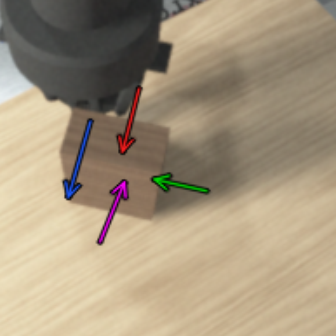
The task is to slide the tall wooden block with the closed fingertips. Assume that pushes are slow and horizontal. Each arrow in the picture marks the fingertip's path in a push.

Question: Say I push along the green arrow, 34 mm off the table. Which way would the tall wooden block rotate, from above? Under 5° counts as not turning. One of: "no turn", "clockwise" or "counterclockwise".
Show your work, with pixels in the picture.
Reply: The push goes from (207, 191) to (154, 179).
In the picture, it goes mostly left.
The center of mass is at (115, 168).
The push's line passes through the center of mass.
Pushing left, through the center of mass, slides it with almost no turn.
Answer: no turn
